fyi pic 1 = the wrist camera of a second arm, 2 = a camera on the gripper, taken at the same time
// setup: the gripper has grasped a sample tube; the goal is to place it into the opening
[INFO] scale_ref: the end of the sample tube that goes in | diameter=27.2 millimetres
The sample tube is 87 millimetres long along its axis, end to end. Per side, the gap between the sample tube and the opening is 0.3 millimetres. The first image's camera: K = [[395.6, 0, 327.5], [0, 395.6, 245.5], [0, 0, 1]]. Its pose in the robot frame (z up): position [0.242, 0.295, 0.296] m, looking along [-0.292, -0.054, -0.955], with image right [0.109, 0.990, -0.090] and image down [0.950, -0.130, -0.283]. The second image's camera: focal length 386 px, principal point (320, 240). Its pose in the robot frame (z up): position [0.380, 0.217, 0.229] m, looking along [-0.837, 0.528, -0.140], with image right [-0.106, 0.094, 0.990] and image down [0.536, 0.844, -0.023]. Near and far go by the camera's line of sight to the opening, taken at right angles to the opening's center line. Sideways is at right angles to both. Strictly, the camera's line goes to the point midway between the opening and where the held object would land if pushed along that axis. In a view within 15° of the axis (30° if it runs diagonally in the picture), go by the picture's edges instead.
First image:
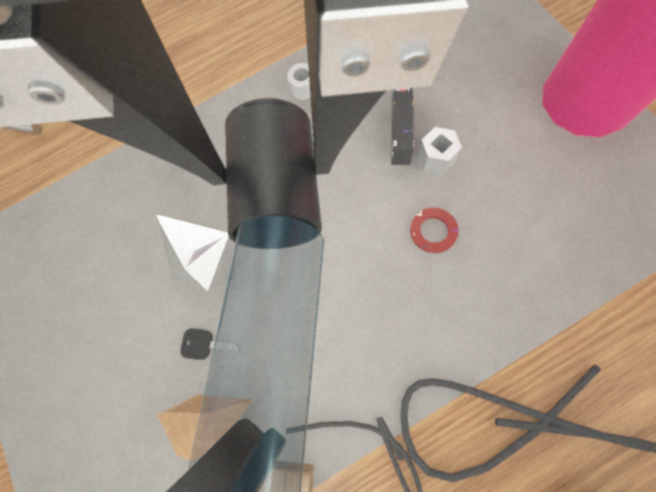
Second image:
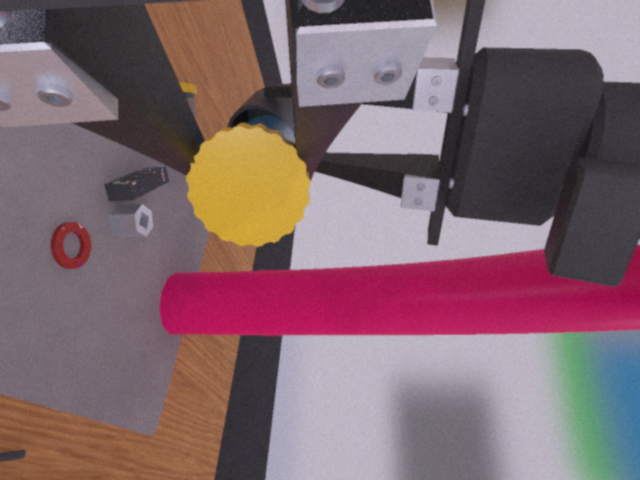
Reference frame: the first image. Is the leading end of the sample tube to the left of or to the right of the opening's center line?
right
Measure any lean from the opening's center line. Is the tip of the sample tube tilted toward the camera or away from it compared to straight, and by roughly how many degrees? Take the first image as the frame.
Away from the camera, 7°
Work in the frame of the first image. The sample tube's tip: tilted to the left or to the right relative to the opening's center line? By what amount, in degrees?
right, 11 degrees
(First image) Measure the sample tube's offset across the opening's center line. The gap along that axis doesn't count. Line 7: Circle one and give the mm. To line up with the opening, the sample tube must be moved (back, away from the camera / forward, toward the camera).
Back, away from the camera, 5.4 mm
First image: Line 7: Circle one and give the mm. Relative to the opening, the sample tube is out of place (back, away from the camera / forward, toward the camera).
Forward, toward the camera, 5.4 mm
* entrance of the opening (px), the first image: (275, 234)
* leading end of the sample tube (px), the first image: (281, 236)
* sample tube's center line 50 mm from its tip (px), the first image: (256, 405)
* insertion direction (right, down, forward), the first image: [-0.11, -0.94, 0.33]
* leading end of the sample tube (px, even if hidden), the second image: (267, 144)
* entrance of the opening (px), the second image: (257, 137)
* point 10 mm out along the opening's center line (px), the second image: (253, 144)
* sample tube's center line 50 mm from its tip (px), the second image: (259, 164)
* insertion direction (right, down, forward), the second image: [0.07, -0.54, 0.84]
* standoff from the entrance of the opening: 2.9 mm
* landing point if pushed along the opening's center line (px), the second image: (268, 142)
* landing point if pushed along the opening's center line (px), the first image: (281, 227)
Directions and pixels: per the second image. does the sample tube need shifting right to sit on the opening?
no
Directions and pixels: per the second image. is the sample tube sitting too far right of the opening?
yes
